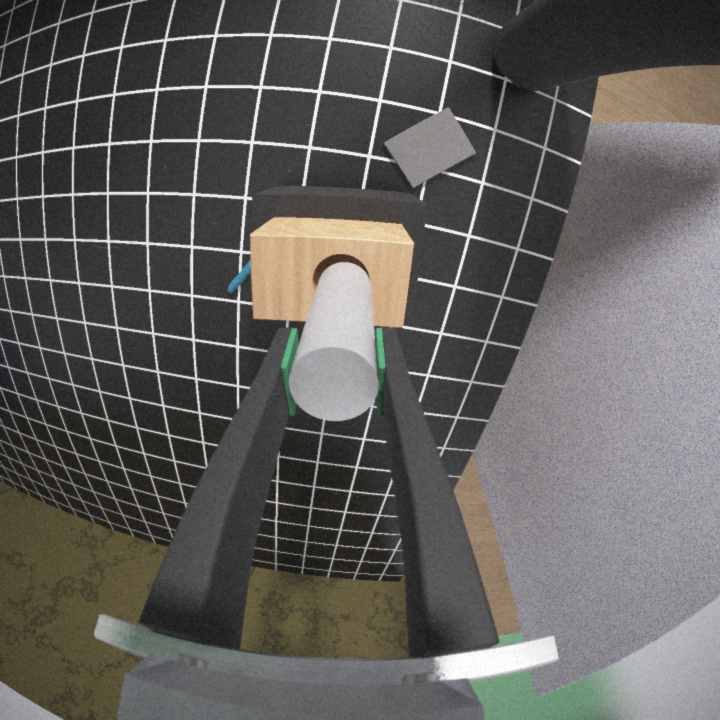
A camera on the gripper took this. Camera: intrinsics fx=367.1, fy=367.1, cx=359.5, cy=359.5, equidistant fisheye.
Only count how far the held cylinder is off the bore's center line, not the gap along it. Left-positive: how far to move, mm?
2.3 mm

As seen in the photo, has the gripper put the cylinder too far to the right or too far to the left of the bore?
It has put it too far to the right.

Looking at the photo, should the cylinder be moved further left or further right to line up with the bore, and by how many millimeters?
Further left, 2.3 mm
